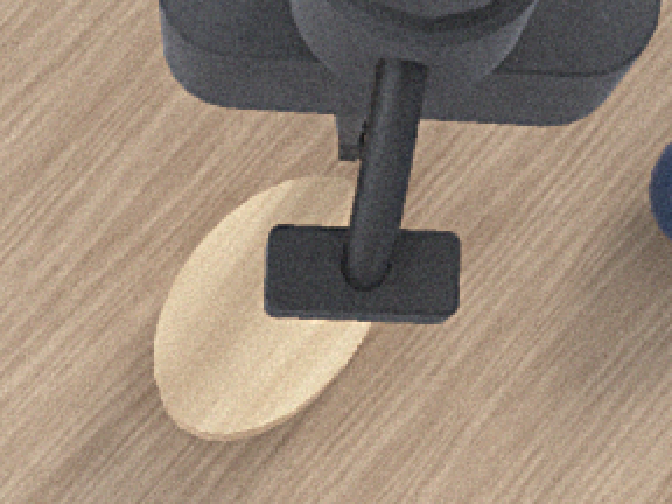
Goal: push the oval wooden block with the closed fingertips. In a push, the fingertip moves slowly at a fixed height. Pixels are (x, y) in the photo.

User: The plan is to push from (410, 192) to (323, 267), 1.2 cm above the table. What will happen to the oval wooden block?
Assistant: It slides along with almost no turn.
